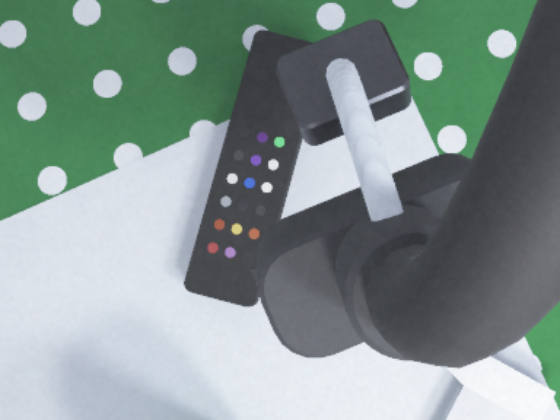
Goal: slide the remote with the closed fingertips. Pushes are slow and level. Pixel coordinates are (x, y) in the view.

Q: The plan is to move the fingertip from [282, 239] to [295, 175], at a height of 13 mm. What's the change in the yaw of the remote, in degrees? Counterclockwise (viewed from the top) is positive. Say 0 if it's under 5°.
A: 0
